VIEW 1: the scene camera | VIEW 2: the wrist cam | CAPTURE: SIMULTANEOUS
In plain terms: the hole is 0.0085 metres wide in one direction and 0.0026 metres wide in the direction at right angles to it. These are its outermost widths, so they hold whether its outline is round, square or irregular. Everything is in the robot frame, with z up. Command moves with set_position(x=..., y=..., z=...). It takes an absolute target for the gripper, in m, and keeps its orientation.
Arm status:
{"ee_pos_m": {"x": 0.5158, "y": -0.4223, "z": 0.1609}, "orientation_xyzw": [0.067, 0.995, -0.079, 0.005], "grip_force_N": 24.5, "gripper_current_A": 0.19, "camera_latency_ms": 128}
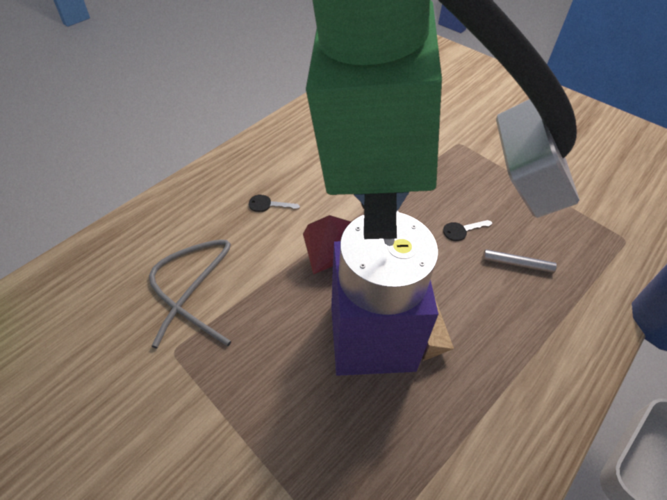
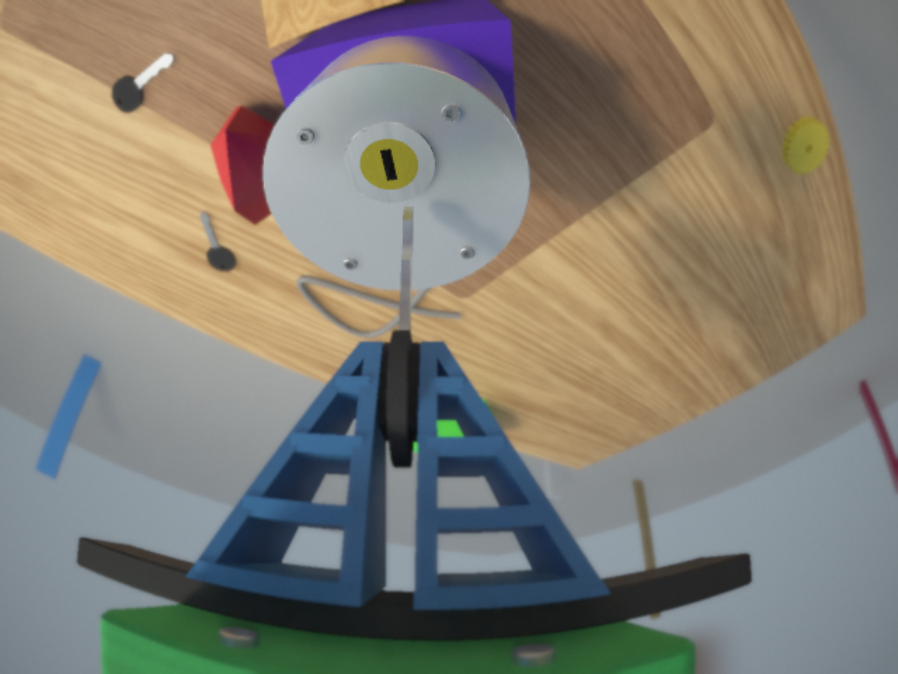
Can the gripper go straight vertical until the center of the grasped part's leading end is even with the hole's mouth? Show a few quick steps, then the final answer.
Now at {"x": 0.5158, "y": -0.4223, "z": 0.1609}
Move by {"x": 0.0000, "y": 0.0000, "z": -0.0056}
x: 0.5158 + 0.0000 = 0.5158
y: -0.4223 + 0.0000 = -0.4223
z: 0.1609 - 0.0056 = 0.1553
Answer: set_position(x=0.5158, y=-0.4223, z=0.1553)
